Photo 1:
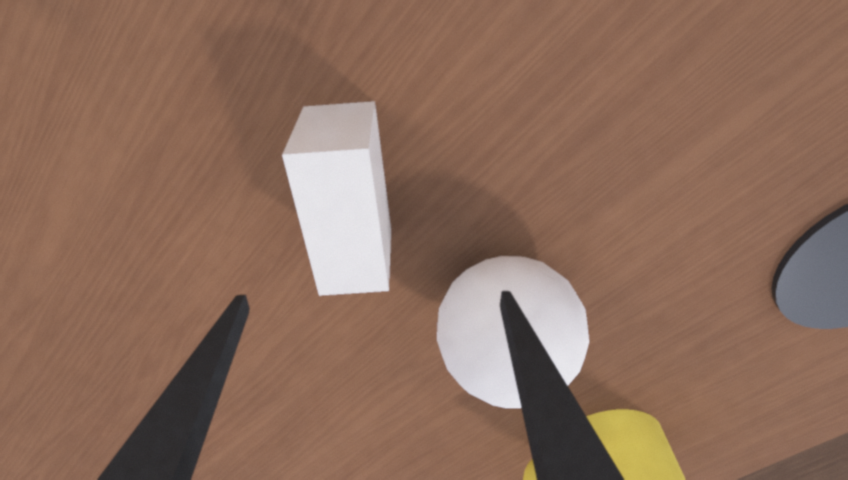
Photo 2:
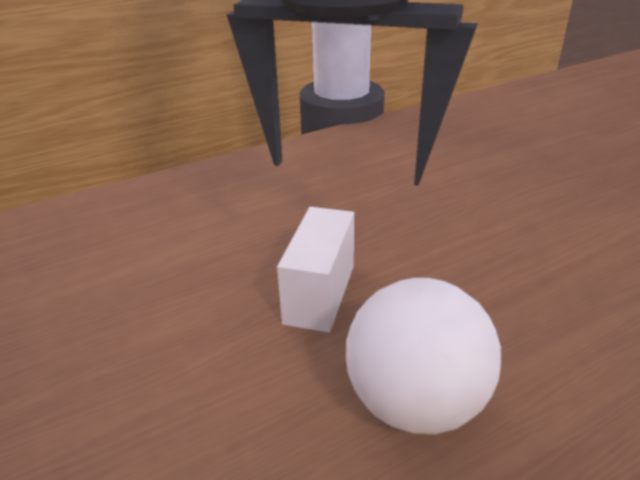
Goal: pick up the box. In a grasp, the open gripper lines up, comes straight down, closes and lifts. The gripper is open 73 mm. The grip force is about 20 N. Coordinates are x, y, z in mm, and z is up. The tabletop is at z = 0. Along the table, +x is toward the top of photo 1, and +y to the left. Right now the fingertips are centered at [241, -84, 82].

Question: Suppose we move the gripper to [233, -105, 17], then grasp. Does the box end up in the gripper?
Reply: No

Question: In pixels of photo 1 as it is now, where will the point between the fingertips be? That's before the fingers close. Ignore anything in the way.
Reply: [436, 199]
